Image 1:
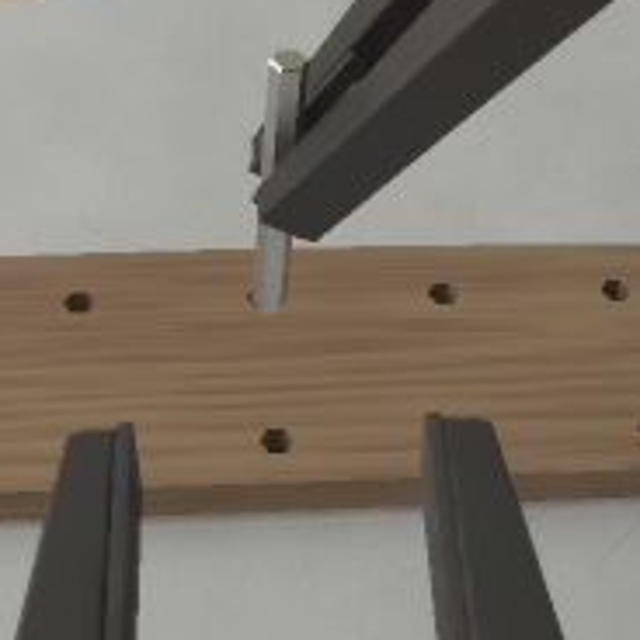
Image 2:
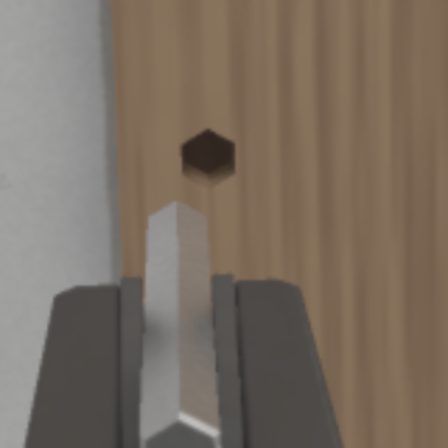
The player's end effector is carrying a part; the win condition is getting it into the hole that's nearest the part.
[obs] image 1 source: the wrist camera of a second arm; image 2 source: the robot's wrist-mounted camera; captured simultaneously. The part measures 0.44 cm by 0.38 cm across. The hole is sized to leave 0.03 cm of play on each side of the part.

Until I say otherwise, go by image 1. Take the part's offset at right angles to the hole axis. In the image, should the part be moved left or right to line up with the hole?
Right
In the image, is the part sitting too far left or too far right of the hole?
Left
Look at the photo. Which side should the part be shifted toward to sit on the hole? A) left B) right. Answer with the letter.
B
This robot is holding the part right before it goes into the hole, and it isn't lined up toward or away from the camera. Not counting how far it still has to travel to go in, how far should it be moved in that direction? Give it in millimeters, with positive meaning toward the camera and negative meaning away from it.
-3.1 mm
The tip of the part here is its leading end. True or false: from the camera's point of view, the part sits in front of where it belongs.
True
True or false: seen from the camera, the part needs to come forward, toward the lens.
False
